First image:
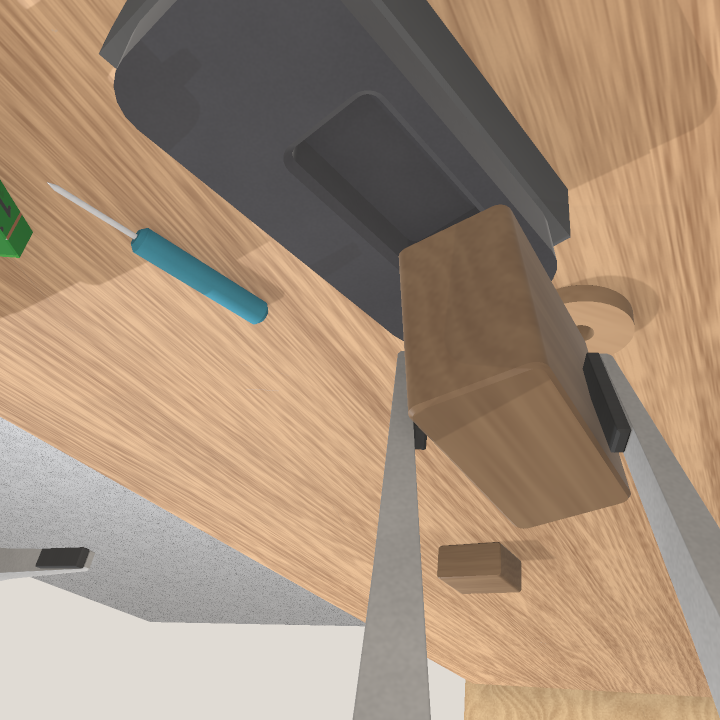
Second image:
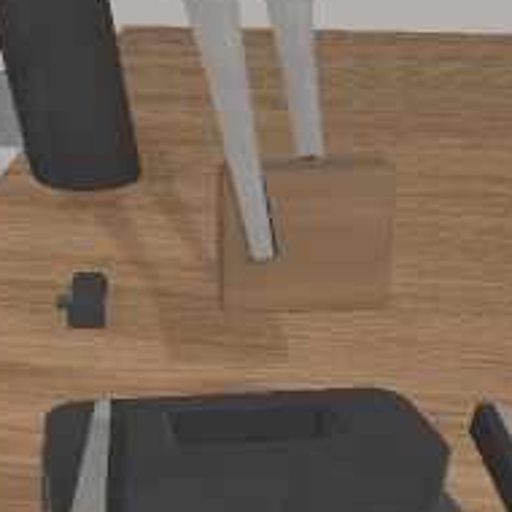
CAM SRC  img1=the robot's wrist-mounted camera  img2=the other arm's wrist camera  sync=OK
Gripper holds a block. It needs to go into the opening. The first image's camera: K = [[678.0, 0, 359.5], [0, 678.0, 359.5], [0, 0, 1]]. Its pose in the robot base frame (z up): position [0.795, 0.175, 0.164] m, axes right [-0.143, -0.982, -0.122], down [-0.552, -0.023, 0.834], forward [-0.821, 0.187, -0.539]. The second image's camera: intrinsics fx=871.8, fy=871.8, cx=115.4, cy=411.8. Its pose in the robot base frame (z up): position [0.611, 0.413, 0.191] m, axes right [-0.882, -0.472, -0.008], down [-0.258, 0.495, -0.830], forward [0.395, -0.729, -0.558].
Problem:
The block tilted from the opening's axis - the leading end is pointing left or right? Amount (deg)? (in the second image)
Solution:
right, 2 deg
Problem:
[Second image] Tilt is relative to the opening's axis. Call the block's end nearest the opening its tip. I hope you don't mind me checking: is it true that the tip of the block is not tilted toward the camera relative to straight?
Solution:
No
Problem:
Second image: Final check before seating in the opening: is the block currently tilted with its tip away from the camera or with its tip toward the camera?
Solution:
It is tilted with its tip 2° toward the camera.
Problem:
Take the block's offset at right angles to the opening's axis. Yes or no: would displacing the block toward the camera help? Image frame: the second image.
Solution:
Yes
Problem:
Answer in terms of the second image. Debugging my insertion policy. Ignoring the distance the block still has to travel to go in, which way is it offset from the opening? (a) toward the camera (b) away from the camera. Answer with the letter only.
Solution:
b
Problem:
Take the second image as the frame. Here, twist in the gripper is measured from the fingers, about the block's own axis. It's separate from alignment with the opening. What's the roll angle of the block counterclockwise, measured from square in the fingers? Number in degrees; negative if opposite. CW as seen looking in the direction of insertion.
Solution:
32
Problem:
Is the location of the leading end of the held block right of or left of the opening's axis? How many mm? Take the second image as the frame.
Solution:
right, 11.8 mm
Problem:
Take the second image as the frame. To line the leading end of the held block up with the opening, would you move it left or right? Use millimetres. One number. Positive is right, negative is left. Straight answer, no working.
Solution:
-11.8
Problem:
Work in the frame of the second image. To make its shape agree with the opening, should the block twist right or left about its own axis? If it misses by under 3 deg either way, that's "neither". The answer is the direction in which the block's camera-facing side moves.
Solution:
right
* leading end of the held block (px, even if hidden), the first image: (498, 302)
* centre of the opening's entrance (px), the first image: (395, 196)
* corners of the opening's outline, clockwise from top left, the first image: (286, 158), (369, 93), (494, 231), (415, 276)
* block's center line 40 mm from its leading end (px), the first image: (528, 457)
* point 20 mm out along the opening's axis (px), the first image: (397, 252)
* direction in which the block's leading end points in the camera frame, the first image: [0.00, -0.75, 0.66]
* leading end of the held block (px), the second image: (298, 301)
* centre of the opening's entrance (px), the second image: (252, 420)
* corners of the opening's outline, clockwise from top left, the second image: (166, 407), (320, 399), (345, 434), (177, 443)
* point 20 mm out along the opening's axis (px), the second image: (255, 359)
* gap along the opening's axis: 32.8 mm
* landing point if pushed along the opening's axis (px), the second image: (291, 398)
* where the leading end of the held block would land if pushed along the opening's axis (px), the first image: (482, 205)
